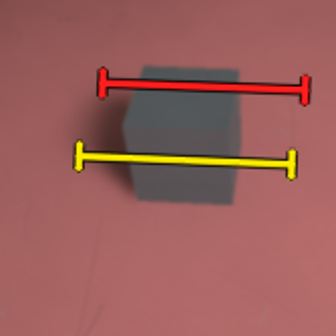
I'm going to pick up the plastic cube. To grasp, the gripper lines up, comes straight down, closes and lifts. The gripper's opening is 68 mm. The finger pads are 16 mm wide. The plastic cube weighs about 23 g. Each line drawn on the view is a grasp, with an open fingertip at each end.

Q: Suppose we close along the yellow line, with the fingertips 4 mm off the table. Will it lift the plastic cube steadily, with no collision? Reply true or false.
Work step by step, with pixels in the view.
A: Open fingertips: [79, 156] and [291, 164]
Way in: clear.
The fingers overlap it by 26 mm from their tips.
Width at the pads: 29 mm
Once gripped, the pads press on it head-on.
Weight: about 23 g
Center of mass: [187, 135], 1 mm horizontally from the middle of where it's gripped
The pads can hold that.
Answer: true
